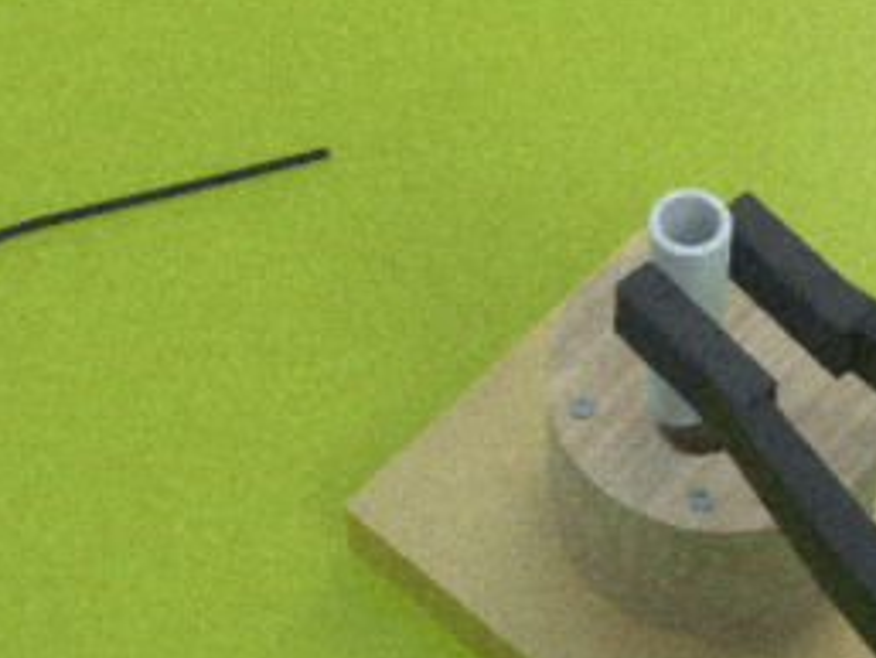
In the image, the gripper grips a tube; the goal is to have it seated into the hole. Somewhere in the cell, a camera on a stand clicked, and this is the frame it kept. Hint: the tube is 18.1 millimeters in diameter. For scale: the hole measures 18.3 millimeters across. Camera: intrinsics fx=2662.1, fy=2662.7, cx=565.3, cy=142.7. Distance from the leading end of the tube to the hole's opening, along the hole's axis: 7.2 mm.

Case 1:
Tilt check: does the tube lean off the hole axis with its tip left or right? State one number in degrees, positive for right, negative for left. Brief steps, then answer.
Tip at (679, 393)
50 mm back along its center line: (687, 271)
If it were straight, that would be at (686, 274)
The difference has a component of 0.1 px right
At about 4.51 px/mm, that's 0.1 / 4.51 = 0.0 mm
Its top leans asin(0.0 / 50) = 0° that way
Answer: 0
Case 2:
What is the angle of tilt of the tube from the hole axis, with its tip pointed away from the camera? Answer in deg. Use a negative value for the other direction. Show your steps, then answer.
If it were straight, the tube would be seen about 32° from end-on
It's seen about 33° from end-on
Its top leans 33 - 32 = 1° farther from the camera, so its tip points closer to the camera
Answer: -1
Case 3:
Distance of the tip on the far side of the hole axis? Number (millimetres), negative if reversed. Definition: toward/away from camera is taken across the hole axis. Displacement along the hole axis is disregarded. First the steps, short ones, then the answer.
Tip at (679, 393), hole at (698, 419)
Gap along the axis ≈ 7.2 mm
Pushed straight in, it lands at (678, 409)
Its miss has a component of 8.6 px farther from the camera
Scale that way ≈ 3.59 px/mm
Offset = 8.6 / 3.59 = 2.4 mm
Answer: +2.4
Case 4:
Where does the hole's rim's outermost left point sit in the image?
(660, 416)
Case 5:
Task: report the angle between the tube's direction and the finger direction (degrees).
91°
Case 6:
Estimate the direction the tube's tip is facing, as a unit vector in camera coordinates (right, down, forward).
[0.00, 0.62, 0.79]
